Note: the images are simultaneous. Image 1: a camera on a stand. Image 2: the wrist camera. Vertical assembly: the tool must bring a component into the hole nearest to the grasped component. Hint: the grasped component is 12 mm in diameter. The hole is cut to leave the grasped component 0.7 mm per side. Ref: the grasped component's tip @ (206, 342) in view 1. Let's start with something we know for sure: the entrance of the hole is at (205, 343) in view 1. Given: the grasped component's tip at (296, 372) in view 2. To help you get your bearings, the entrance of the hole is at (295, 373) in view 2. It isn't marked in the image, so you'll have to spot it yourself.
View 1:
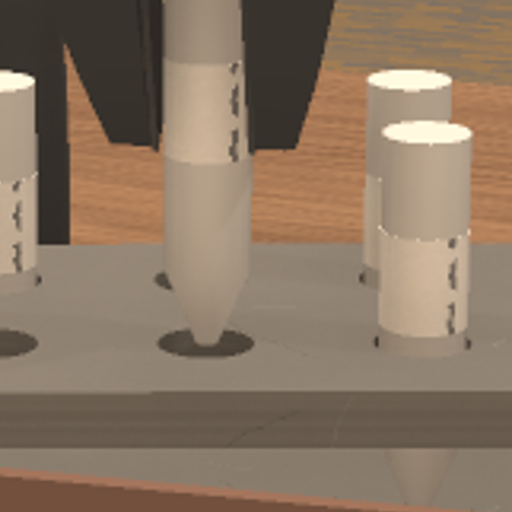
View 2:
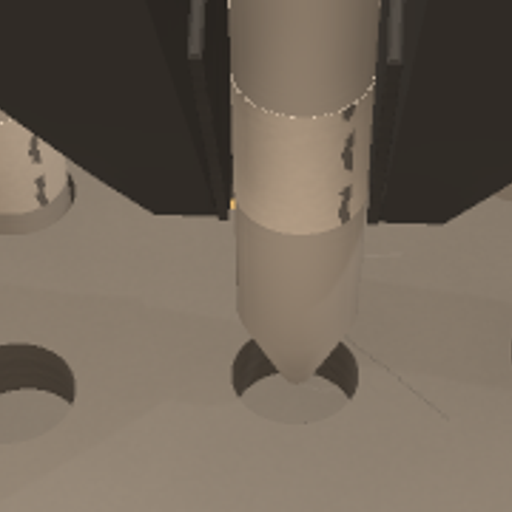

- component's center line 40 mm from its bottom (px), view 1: (208, 59)
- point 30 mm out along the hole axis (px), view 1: (206, 131)
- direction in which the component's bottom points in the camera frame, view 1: [0.01, 0.96, 0.29]
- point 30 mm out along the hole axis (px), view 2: (299, 162)
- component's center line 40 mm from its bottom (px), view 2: (302, 74)
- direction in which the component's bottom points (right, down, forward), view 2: [0.02, 0.61, 0.79]
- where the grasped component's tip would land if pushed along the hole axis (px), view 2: (296, 373)
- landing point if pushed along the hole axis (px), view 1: (206, 343)
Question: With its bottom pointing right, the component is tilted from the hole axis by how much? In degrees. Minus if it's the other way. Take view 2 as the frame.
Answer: 0
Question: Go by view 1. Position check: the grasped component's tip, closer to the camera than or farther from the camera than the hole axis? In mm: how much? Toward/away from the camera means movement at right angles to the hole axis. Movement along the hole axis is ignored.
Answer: 0.0 mm
